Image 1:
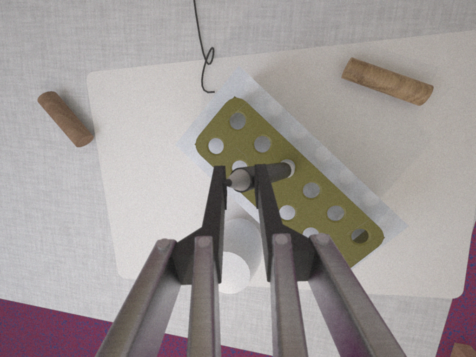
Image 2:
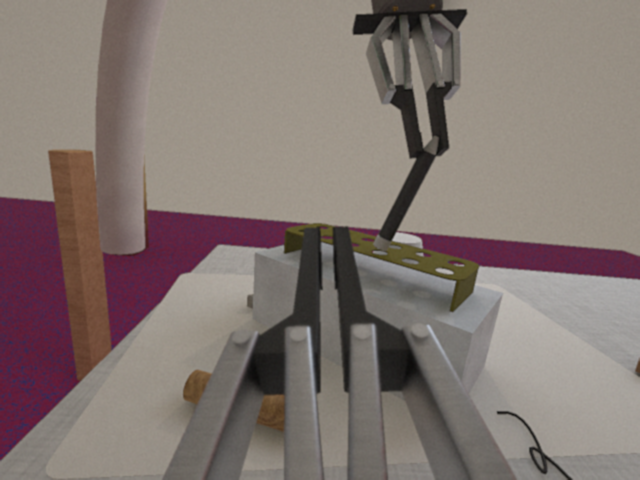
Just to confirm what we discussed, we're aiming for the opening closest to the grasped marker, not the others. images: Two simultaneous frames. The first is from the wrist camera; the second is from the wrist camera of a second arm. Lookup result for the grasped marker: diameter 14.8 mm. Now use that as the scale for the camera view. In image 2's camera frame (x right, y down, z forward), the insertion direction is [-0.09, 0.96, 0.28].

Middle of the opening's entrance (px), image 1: [286, 167]
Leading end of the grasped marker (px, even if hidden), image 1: [286, 169]
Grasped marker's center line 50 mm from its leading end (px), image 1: [268, 173]
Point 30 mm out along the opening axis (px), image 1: [287, 173]
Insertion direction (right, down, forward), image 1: [0.17, -0.20, 0.96]
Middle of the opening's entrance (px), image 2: [379, 251]
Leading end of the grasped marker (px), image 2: [379, 247]
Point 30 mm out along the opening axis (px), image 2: [384, 221]
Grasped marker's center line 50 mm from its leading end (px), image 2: [403, 201]
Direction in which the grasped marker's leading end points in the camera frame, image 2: [-0.39, 0.86, 0.33]
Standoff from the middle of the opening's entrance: 3.4 mm
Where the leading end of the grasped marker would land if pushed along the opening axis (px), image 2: [379, 251]
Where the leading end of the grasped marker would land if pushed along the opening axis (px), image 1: [286, 169]
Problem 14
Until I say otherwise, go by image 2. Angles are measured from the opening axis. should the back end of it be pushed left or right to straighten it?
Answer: left
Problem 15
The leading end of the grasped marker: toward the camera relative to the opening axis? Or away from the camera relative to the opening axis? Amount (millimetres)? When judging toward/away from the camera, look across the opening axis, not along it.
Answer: Away, 1.4 mm
